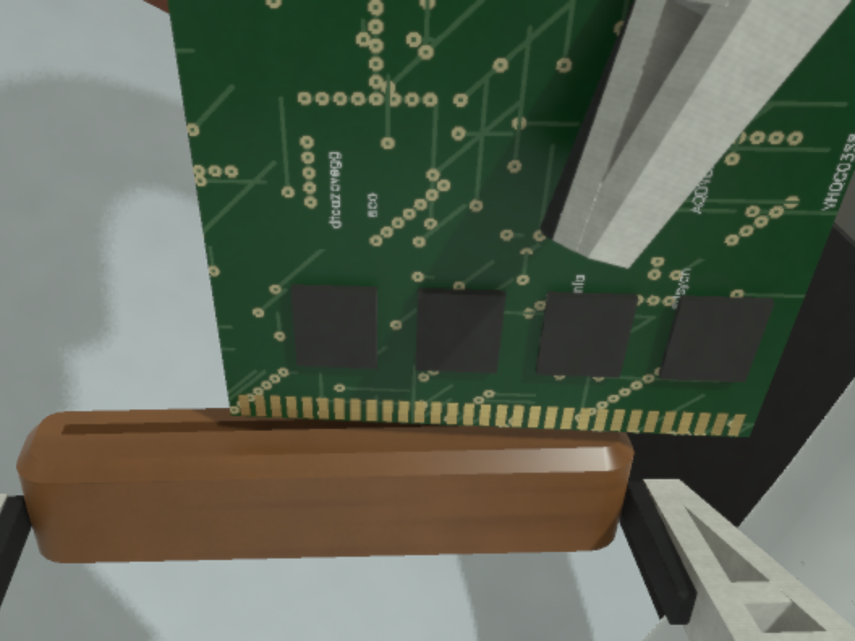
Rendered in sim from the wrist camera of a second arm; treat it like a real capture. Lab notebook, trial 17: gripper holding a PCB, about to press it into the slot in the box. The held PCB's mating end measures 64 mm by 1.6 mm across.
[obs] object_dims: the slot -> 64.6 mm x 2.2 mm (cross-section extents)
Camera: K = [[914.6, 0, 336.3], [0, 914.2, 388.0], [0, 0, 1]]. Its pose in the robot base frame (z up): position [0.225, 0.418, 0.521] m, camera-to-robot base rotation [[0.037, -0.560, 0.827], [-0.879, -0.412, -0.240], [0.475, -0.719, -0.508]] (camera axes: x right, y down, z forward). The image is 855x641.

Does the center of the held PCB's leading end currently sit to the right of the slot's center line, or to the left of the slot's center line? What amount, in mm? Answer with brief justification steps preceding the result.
Leading end at (483, 422), slot at (311, 424)
Gap along the axis ≈ 2.7 mm
Pushed straight in, it lands at (481, 440)
Its miss has a component of 171.0 px to the right
Scale that way ≈ 7.77 px/mm
Offset = 171.0 / 7.77 = 22.0 mm
Final answer: 22.0 mm right
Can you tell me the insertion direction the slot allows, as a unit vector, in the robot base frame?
[0.01, -0.48, -0.88]
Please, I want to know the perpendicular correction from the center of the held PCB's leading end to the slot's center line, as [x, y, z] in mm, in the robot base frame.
[2.9, 19.2, -10.6]
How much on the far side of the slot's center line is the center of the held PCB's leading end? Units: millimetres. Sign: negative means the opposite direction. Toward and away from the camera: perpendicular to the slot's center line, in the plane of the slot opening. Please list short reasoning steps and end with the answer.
Leading end at (483, 422), slot at (311, 424)
Gap along the axis ≈ 2.7 mm
Pushed straight in, it lands at (481, 440)
Its miss has a component of 9.8 px nearer to the camera
Scale that way ≈ 4.7 px/mm
Offset = 9.8 / 4.7 = 2.1 mm
Final answer: -2.1
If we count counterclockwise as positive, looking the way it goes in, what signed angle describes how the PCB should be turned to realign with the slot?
7°
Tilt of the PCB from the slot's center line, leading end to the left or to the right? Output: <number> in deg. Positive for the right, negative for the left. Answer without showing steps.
1
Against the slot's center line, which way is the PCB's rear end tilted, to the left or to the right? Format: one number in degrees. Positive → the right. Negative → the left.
-1
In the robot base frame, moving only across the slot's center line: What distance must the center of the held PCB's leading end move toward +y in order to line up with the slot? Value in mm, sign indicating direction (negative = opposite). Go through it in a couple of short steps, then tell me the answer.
Move to the right ≈ -22.0 mm, along [-0.04, -0.87, 0.48]
Move further from the camera ≈ 2.1 mm, along [1.00, -0.03, 0.03]
y: -22.0 × -0.87 + 2.1 × -0.03 = 19.1 mm
Final answer: 19.1
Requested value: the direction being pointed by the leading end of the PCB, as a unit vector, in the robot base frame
[0.15, -0.49, -0.86]
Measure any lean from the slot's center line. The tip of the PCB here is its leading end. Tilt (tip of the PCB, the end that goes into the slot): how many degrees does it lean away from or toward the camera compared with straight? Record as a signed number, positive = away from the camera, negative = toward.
8°
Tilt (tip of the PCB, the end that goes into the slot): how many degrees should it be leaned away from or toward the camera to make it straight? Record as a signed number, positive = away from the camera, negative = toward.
-8°
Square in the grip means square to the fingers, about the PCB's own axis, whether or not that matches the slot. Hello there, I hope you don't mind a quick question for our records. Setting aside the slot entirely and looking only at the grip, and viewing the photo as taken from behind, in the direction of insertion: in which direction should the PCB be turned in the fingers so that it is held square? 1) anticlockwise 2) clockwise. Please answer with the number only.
1
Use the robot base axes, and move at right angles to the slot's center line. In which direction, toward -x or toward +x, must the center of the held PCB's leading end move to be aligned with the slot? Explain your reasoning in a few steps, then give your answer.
Move to the right ≈ -22.0 mm, along [-0.04, -0.87, 0.48]
Move further from the camera ≈ 2.1 mm, along [1.00, -0.03, 0.03]
x: -22.0 × -0.04 + 2.1 × 1.0 = 3.0 mm
Final answer: +x
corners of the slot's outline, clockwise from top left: (69, 424), (551, 414), (554, 424), (65, 434)
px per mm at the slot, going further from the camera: 4.6
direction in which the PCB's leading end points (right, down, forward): [0.03, 0.73, 0.68]
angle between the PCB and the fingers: 30°
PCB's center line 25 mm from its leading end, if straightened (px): (501, 240)
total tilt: 8°
